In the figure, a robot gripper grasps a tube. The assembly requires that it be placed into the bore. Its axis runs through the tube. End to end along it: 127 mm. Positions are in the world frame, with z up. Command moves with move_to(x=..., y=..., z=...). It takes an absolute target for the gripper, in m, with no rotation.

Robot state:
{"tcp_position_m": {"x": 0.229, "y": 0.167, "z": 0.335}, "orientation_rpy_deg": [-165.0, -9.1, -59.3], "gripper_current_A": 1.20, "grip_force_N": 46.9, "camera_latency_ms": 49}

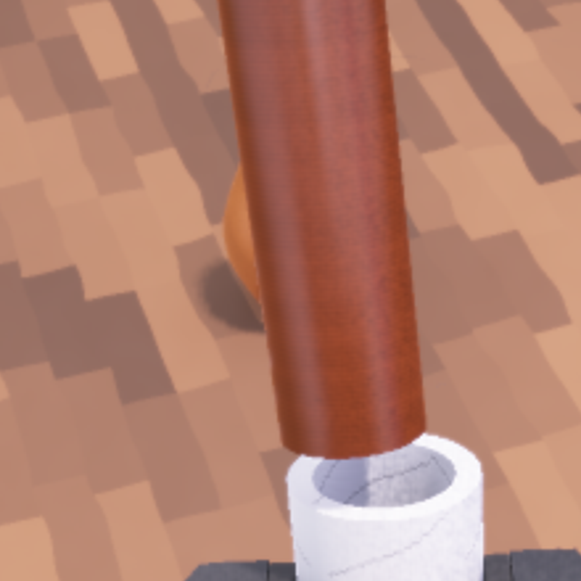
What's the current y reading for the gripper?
0.167
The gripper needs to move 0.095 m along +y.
move_to(x=0.229, y=0.262, z=0.335)
